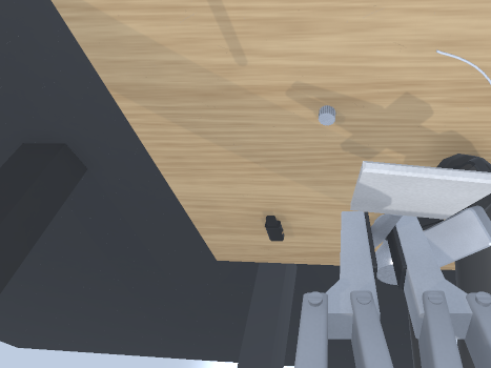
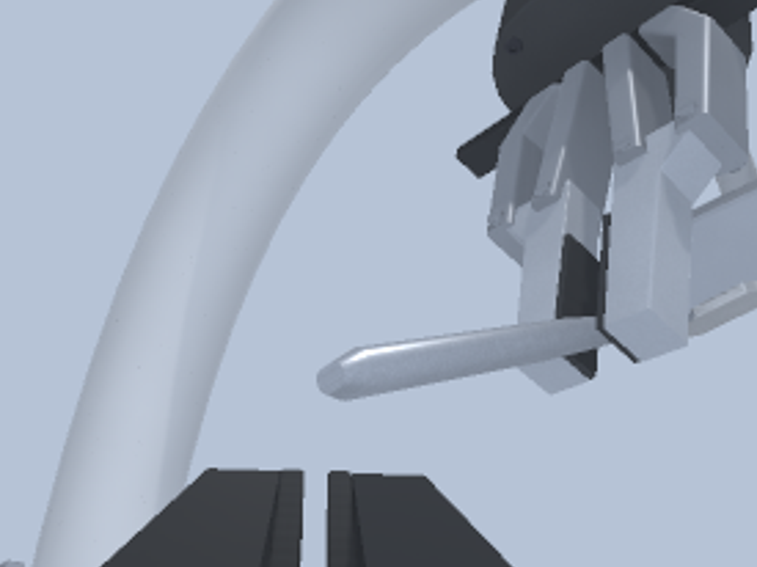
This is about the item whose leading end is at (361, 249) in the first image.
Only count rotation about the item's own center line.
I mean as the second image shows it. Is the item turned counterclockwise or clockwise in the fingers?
counterclockwise
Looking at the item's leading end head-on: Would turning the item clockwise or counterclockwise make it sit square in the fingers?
clockwise
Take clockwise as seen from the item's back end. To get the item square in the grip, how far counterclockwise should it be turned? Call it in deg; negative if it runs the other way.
5.6
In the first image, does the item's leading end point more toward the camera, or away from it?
away
